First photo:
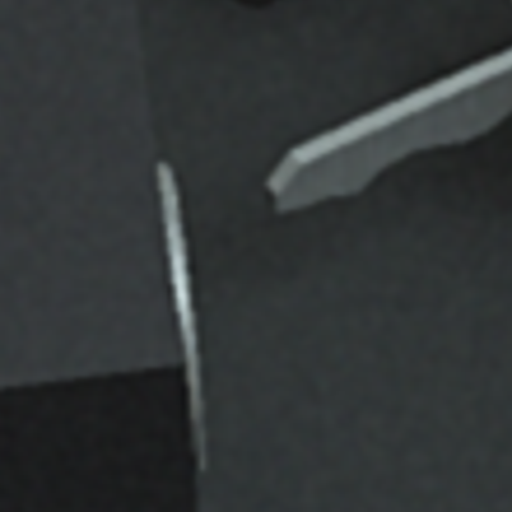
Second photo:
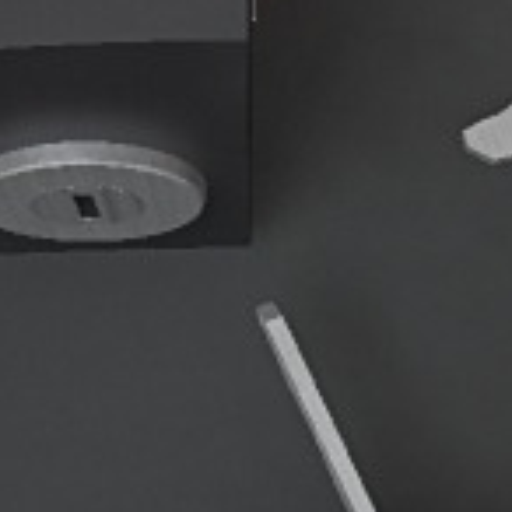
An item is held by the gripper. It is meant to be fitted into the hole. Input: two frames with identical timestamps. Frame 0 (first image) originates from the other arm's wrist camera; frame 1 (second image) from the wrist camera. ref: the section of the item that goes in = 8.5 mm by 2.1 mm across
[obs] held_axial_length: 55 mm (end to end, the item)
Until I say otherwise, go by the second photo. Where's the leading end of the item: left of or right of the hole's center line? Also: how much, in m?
Right, 0.0224 m
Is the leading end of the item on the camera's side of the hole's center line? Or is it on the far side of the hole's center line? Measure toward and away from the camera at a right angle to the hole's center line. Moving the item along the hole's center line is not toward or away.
Far side
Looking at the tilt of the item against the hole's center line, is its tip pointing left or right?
Left
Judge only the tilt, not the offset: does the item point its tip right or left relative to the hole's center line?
Left
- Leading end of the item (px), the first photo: x=272, y=198
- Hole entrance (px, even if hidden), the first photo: x=184, y=317
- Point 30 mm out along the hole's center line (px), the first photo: x=500, y=281
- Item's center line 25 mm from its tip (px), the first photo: x=466, y=106
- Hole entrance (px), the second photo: x=87, y=206
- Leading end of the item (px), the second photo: x=264, y=307
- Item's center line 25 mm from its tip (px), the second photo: x=347, y=483
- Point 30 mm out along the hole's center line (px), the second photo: x=80, y=446
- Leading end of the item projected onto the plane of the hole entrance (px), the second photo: x=264, y=223
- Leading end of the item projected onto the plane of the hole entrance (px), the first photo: x=163, y=210
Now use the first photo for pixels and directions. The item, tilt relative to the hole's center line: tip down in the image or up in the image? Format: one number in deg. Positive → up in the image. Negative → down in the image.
-19
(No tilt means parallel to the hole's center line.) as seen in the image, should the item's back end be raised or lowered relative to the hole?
it should be lowered.
